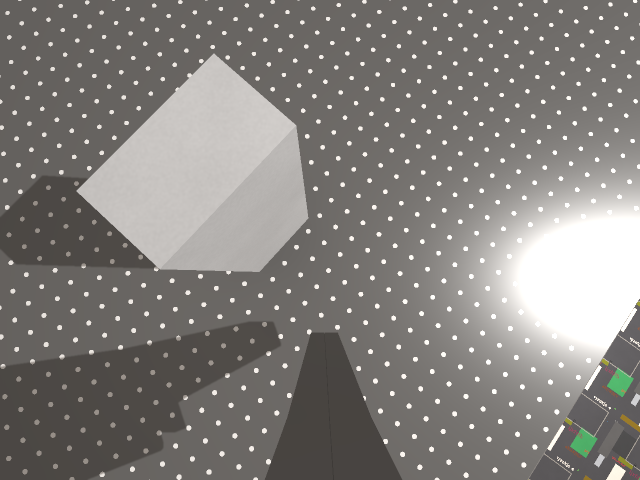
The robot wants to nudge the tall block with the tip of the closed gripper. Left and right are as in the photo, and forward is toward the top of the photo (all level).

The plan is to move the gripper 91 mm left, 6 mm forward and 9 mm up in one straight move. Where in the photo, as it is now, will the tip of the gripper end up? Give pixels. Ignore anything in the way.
(86, 333)

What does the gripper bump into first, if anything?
Nothing

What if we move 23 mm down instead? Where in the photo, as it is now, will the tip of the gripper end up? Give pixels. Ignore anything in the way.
(322, 333)

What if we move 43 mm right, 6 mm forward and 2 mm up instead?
(430, 330)

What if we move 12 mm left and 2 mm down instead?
(294, 343)

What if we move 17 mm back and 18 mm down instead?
(323, 373)

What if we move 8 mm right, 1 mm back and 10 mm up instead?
(346, 353)
